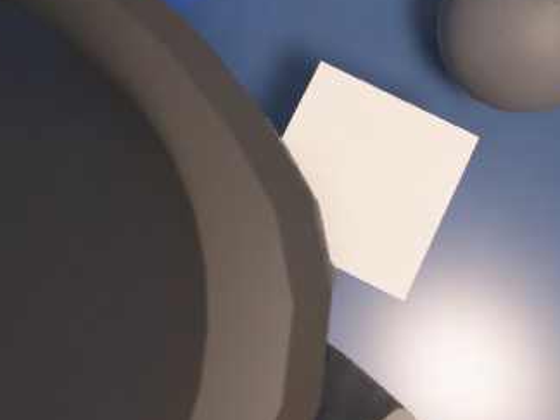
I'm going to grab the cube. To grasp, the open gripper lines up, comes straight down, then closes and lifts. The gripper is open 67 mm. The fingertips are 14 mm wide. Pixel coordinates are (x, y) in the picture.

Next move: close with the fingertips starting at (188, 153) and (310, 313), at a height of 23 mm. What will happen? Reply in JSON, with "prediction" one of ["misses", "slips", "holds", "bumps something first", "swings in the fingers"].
{"prediction": "slips"}
